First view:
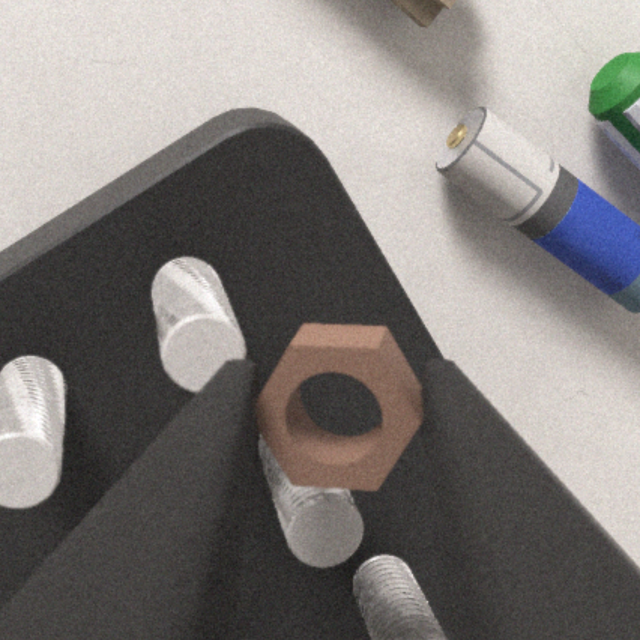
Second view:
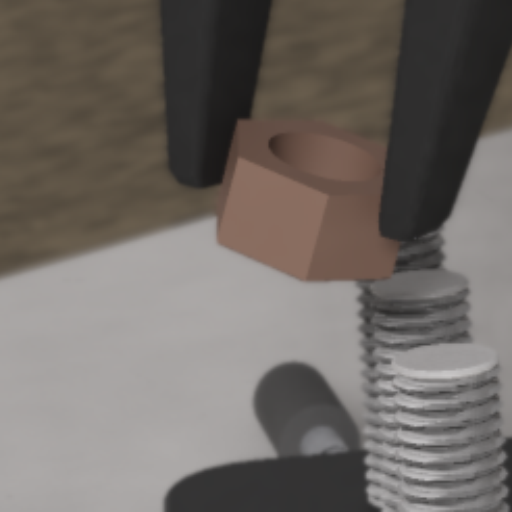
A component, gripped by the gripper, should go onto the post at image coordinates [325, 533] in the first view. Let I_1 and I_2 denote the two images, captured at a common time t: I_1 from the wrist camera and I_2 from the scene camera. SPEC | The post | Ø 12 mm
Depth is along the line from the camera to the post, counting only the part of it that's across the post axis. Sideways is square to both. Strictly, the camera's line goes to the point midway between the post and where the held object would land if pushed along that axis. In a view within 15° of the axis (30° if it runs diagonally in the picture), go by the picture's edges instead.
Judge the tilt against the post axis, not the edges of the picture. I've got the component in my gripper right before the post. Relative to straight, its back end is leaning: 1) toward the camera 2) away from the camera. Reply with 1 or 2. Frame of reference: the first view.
1
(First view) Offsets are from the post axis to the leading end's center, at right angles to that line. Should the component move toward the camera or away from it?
away
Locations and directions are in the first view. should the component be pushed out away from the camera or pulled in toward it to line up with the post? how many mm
pushed out away from the camera, 24 mm
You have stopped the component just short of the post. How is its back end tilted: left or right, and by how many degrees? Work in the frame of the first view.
Left, 17.9°
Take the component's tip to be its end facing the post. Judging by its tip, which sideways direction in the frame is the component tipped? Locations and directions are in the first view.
Right
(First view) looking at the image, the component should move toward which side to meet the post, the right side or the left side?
the left side
